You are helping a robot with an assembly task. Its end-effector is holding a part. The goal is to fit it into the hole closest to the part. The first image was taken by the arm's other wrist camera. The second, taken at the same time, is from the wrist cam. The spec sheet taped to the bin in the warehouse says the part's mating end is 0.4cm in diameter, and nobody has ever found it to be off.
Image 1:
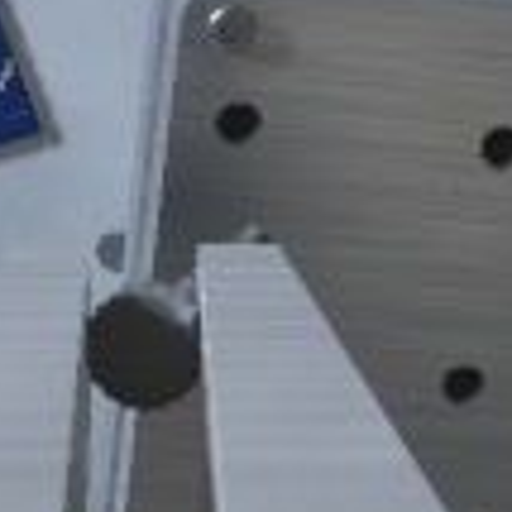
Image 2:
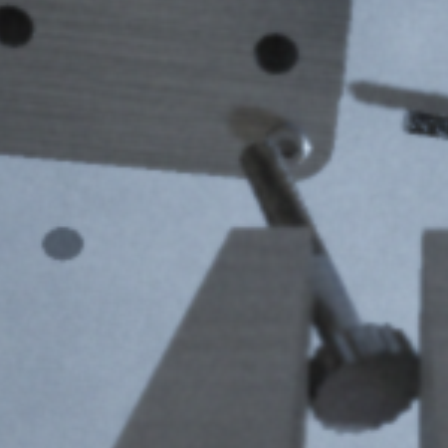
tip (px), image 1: (253, 245)
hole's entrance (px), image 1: (239, 123)
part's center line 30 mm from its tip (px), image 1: (146, 345)
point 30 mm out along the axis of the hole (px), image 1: (255, 243)
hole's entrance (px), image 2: (276, 54)
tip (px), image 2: (258, 155)
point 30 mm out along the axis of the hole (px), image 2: (257, 195)
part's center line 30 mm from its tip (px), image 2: (362, 378)
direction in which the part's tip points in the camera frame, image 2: [-0.34, -0.64, 0.69]
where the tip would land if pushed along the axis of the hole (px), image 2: (275, 37)
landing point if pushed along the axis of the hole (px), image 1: (239, 141)
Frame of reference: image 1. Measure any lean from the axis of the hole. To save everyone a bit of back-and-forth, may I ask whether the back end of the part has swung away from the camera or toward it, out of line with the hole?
Toward
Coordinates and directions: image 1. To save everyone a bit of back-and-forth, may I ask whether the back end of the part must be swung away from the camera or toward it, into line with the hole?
Away
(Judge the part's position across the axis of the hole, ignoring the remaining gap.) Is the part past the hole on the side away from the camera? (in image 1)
Yes
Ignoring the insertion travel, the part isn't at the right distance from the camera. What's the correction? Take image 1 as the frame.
Bring it closer to the camera.
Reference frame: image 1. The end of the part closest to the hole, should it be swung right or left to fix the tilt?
It should be swung left.
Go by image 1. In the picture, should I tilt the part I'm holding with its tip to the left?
Yes
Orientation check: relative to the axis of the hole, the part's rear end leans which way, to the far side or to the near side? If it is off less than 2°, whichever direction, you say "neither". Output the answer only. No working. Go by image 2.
far side
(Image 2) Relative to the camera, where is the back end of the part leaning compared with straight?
Away from the camera
